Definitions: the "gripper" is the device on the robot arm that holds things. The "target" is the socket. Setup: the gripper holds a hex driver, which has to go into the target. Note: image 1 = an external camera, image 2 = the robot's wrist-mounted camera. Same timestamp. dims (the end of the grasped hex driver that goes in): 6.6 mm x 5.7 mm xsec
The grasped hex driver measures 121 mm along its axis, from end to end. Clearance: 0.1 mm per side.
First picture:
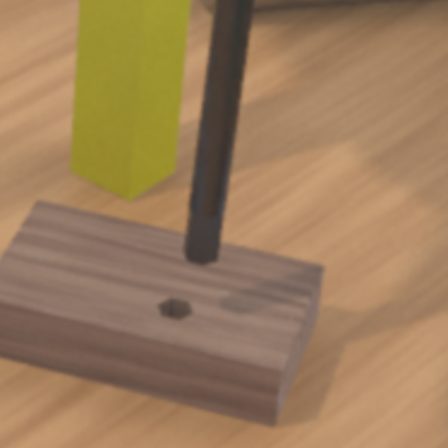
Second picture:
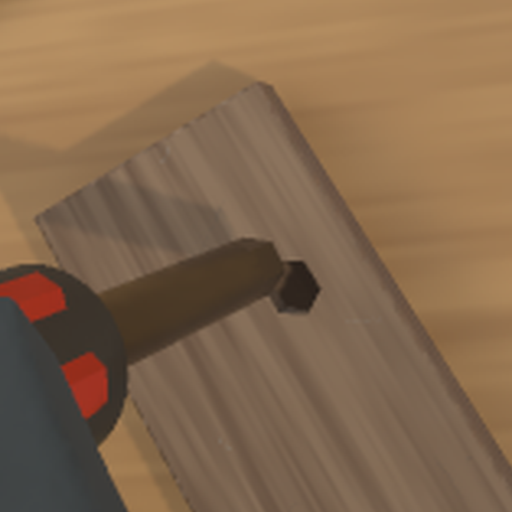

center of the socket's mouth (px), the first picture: [175, 308]
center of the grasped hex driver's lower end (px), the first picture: [200, 258]
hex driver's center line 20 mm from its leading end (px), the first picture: [213, 156]
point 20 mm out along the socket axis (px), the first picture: [184, 217]
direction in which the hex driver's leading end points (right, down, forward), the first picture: [-0.07, 0.89, 0.44]
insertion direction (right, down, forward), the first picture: [-0.01, 0.83, 0.56]
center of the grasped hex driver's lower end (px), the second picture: [258, 265]
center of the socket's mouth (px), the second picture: [291, 287]
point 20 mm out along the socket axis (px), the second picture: [266, 298]
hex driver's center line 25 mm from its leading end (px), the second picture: [192, 294]
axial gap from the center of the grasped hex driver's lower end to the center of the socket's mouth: 0.012 m
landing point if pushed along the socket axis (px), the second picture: [273, 259]
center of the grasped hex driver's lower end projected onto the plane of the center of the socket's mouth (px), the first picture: [194, 312]
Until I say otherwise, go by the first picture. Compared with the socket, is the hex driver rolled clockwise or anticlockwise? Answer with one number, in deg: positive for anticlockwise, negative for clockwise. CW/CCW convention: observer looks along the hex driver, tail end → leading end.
-6.0
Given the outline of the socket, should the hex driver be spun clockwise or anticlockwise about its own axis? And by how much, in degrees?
6.0° anticlockwise
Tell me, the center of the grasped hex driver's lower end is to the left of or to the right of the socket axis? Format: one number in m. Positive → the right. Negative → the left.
0.004
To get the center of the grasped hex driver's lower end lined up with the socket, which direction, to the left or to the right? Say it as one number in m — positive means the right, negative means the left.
-0.004
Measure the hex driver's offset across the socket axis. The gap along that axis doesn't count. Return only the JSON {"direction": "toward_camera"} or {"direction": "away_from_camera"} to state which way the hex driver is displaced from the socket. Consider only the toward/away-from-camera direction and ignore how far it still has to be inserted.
{"direction": "toward_camera"}
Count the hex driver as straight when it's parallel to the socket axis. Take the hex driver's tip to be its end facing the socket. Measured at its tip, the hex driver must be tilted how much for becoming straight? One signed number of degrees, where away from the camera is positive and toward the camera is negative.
+7.8°
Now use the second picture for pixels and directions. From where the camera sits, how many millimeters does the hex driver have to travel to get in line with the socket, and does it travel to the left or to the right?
2 mm, to the right
